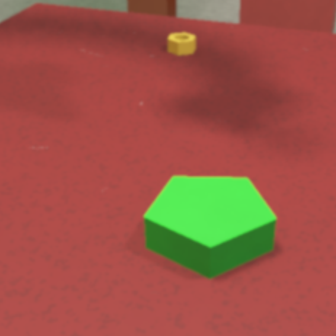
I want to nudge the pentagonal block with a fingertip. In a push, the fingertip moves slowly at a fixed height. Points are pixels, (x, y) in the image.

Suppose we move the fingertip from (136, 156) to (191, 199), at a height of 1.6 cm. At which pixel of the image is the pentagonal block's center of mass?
(209, 221)

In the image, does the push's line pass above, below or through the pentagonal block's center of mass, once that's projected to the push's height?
Through it

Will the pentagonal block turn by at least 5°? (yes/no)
no
